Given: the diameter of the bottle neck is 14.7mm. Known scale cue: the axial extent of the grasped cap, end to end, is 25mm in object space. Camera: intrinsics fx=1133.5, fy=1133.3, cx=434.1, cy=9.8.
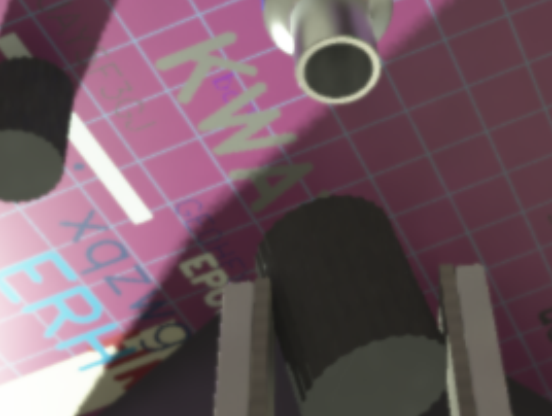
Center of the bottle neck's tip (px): (338, 70)
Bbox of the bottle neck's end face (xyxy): [295, 35, 381, 104]
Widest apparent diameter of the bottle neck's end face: 86 px
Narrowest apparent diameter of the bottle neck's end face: 68 px
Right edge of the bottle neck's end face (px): (381, 64)
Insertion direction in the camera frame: [-0.17, -0.56, 0.81]
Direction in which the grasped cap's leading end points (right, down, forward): [-0.35, -0.56, 0.75]
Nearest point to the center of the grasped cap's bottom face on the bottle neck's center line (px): (367, 242)
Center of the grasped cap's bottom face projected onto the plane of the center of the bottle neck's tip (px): (302, 73)
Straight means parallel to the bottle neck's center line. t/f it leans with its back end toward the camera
false
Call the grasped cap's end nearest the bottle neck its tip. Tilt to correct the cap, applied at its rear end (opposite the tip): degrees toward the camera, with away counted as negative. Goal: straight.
3°
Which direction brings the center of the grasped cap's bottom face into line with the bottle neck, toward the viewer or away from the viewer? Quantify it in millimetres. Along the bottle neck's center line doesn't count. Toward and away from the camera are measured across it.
1 mm away
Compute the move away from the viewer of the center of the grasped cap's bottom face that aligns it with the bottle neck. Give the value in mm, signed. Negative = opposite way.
1
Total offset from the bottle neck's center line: 6 mm
